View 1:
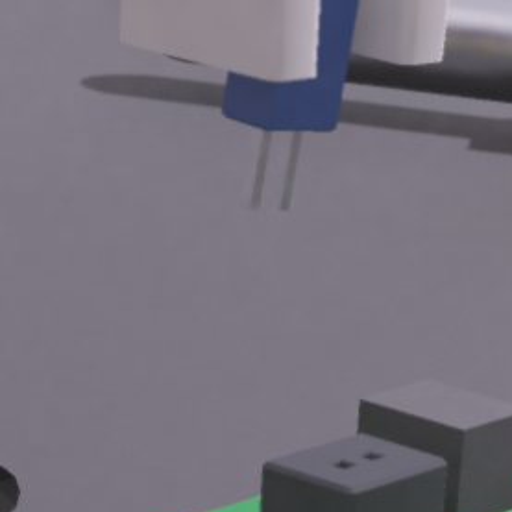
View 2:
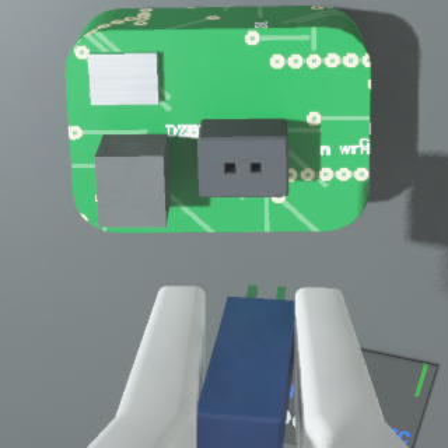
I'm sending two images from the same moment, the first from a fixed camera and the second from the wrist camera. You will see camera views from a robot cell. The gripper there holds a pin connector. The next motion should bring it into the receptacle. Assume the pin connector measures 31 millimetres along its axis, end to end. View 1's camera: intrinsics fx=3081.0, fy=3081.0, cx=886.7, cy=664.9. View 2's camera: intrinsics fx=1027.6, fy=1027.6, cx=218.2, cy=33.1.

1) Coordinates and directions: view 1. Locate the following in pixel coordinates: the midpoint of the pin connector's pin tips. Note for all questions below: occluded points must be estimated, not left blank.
[263, 209]

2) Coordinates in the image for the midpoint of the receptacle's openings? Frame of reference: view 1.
[356, 459]

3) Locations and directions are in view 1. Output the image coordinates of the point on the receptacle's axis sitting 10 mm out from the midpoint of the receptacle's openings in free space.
[365, 334]

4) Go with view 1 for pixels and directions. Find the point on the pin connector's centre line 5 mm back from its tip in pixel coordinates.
[275, 144]

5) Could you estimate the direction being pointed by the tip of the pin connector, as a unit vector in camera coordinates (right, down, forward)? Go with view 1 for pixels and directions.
[-0.23, 0.93, 0.28]

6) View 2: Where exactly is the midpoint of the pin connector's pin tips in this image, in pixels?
[267, 289]

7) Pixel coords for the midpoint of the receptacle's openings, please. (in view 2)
[243, 168]

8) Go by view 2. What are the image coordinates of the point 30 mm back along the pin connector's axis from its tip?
[238, 435]

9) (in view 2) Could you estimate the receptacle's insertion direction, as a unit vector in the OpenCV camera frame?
[0.03, -0.26, 0.96]

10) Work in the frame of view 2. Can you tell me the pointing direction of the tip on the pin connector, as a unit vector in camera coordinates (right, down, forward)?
[0.13, -0.21, 0.97]

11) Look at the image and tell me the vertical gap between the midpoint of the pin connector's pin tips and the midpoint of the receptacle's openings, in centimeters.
1.83 cm

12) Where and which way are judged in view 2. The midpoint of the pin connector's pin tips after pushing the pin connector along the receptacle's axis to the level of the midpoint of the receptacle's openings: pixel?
[265, 222]

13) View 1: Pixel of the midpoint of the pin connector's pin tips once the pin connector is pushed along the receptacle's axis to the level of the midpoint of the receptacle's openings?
[249, 440]

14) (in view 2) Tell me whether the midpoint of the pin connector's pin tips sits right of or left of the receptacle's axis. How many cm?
Right, 0.30 cm

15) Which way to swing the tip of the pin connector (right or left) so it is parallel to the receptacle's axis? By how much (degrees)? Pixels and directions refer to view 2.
Left, 6°

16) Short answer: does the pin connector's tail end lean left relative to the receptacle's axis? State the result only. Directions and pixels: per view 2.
Yes

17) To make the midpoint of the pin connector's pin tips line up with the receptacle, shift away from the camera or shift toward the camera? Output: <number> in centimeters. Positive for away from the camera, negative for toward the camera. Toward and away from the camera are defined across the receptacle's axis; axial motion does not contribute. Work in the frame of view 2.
-0.81

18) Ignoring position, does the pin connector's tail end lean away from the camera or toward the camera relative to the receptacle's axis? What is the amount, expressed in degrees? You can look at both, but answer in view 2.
Toward, 3°
